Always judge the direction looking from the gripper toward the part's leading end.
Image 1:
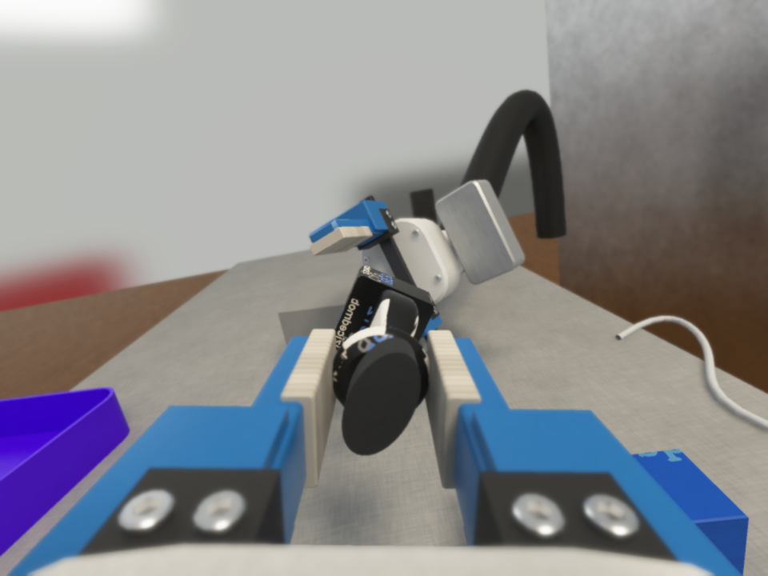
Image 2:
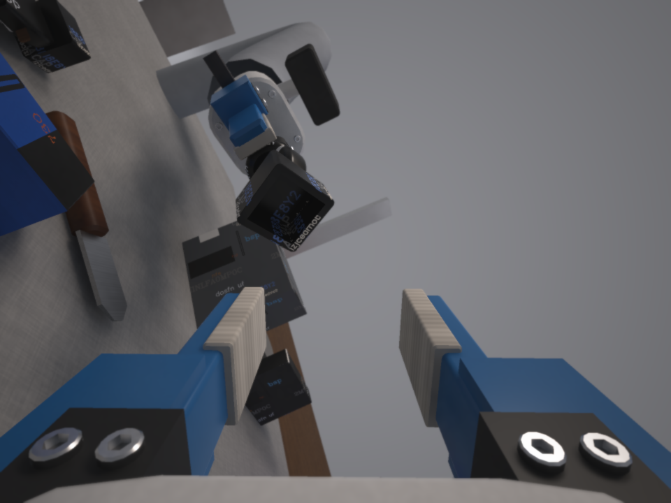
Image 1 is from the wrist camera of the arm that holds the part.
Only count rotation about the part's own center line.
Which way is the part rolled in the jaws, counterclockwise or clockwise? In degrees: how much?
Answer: Clockwise, 23 degrees

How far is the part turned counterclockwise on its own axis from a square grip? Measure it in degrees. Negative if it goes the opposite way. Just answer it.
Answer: -23
